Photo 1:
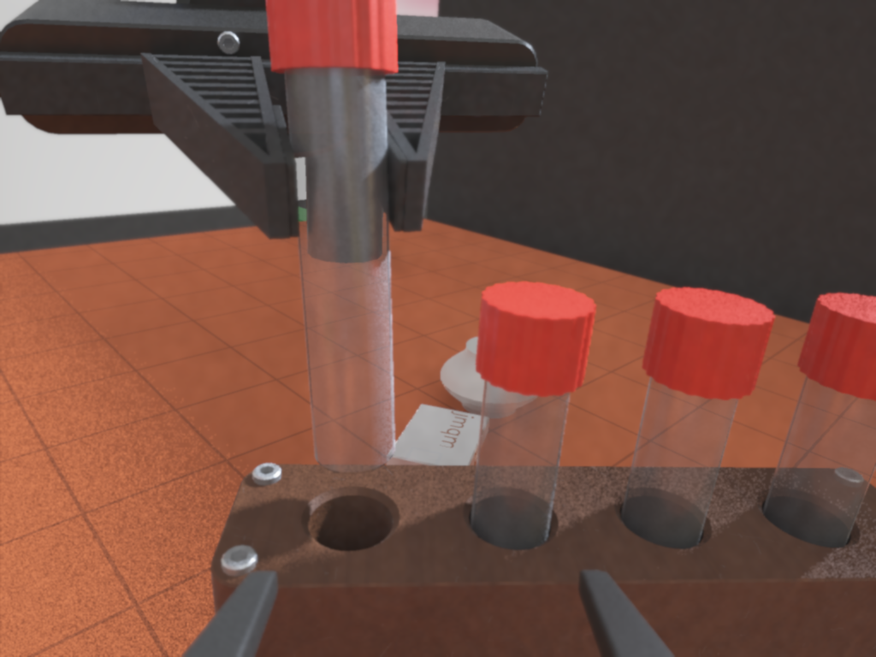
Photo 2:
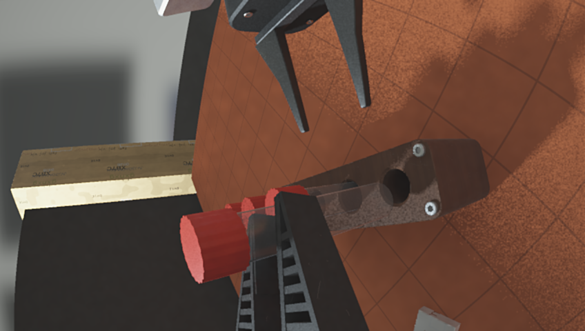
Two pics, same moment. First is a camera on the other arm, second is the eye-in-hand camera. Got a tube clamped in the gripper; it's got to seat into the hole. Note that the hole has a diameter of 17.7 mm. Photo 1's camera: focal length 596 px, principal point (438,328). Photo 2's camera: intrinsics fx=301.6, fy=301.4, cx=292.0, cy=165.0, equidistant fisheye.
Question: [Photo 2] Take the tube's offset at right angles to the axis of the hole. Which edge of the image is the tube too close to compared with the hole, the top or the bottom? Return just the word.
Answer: bottom
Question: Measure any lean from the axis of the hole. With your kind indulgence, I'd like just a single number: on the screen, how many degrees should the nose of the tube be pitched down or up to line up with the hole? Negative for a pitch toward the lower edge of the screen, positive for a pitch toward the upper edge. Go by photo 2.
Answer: -3°
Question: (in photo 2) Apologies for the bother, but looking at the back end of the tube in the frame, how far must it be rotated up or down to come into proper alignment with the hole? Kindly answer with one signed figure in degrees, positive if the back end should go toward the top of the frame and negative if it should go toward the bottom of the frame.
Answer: +3°
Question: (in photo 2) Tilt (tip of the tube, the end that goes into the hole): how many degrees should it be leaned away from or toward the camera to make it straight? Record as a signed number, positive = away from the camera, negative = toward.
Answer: -3°
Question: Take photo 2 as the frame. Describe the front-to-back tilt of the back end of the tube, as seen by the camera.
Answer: Leaning toward the camera
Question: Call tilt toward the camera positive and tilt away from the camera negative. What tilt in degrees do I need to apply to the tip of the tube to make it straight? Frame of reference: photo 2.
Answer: +3°
